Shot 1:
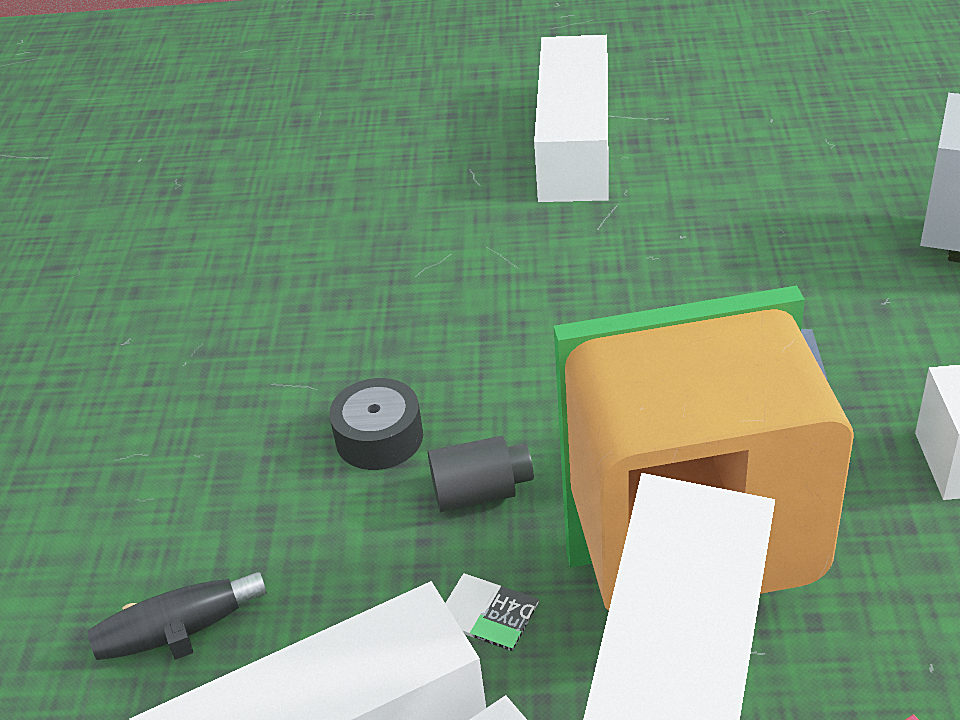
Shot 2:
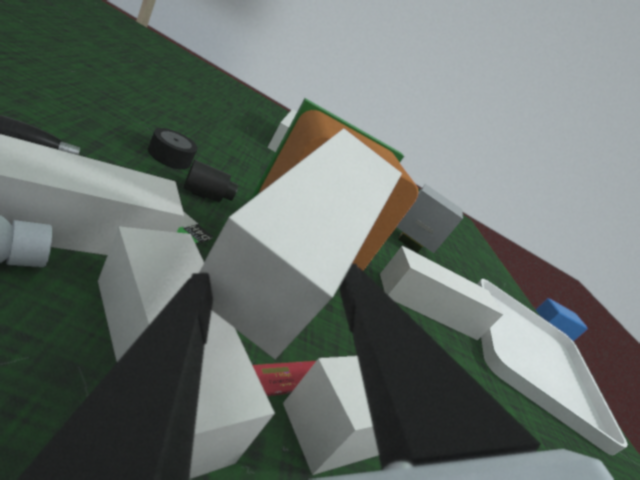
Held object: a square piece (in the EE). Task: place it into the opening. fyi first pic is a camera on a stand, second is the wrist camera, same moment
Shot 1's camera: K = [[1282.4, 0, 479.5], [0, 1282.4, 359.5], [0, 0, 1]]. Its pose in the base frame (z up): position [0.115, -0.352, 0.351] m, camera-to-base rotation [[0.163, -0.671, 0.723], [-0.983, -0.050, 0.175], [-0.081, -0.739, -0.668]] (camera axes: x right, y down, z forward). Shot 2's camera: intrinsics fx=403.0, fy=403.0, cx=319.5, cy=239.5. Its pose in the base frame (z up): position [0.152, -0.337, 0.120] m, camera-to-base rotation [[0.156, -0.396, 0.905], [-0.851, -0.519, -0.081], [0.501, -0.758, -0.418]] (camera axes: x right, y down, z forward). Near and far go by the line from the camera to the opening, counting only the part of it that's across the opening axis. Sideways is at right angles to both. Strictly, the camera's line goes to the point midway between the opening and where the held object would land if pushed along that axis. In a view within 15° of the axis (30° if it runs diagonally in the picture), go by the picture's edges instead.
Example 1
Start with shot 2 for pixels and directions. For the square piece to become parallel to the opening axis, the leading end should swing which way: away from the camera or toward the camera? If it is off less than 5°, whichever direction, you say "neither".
toward
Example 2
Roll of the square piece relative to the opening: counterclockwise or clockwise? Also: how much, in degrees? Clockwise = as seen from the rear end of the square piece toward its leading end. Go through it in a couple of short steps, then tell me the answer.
Across its leading end, its midline runs from (325, 156) to (380, 199)
Matched to the opening, that would run from (324, 157) to (380, 198)
So it's rolled about 2° clockwise
So: clockwise, 2°
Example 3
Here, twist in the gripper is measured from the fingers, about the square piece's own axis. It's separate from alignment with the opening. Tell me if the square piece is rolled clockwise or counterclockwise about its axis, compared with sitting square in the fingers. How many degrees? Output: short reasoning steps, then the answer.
Across its leading end, its midline runs from (325, 156) to (380, 199)
Square in the fingers, that would run from (320, 173) to (387, 182)
So it's rolled about 32° clockwise
So: clockwise, 32°
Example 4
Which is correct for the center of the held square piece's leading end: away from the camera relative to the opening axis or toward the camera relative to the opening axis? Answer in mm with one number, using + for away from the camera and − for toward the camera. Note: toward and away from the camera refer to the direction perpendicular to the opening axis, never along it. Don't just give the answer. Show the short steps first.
Shot 2: leading end at (352, 177), opening at (333, 188)
Shot 1: leading end at (702, 519), opening at (687, 501)
Let g be the gap along the axis, d the offset away from shot 2's camera, and s the offset to the right in shot 2
s ≈ 12.3 mm
In shot 2 it looks -1.6 mm out along the axis: 0.45 g + 0.89 d - 0.05 s = -1.6
In shot 1 it looks 6.4 mm out along the axis: 0.77 g + 0.51 d - 0.38 s = 6.4
Solving: g = 22.7 mm, d = -12.6 mm
So: -12.6
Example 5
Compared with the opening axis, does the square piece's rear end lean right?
no
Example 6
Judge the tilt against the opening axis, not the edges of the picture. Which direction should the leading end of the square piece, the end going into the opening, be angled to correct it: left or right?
left
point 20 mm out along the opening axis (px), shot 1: (705, 550)
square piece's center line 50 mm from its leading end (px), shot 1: (671, 679)
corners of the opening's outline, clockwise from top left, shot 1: (628, 470), (748, 449), (742, 530), (628, 550)
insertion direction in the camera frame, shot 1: [-0.16, -0.65, 0.74]
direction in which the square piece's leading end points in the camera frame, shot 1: [0.27, -0.78, 0.57]
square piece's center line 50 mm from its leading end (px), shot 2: (320, 216)
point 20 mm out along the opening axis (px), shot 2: (338, 203)
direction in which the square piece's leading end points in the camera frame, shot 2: [0.35, -0.46, 0.82]
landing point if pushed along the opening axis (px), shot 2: (345, 161)
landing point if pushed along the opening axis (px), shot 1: (681, 463)
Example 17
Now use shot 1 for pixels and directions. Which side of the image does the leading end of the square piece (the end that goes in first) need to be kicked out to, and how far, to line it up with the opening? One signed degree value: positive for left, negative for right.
27°
